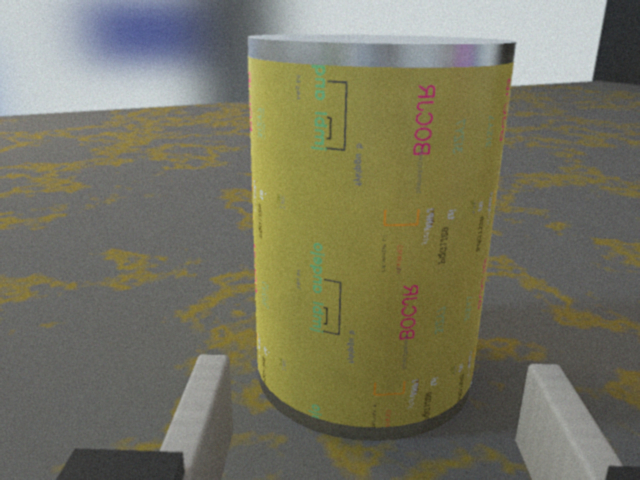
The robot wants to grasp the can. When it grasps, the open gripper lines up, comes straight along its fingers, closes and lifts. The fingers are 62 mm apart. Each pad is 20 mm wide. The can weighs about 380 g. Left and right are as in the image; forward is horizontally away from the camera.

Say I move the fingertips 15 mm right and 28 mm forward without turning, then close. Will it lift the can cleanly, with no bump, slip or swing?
No.

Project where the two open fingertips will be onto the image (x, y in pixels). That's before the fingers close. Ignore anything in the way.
(304, 326) and (541, 332)

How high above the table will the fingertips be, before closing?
39 mm

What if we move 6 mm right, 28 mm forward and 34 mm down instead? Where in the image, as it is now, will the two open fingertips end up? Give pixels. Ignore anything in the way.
(274, 431) and (493, 438)
